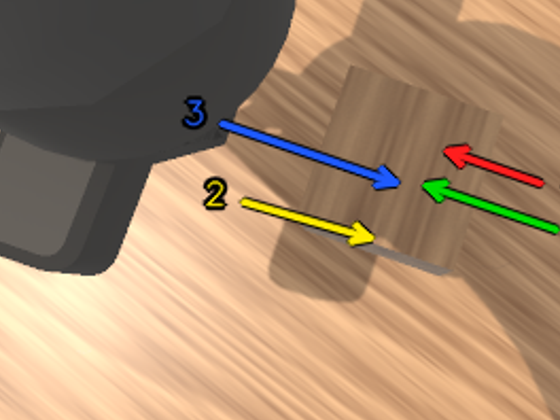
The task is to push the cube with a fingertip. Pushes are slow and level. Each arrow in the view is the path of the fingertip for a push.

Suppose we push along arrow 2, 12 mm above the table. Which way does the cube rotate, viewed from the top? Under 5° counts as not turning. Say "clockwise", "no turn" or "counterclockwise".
counterclockwise
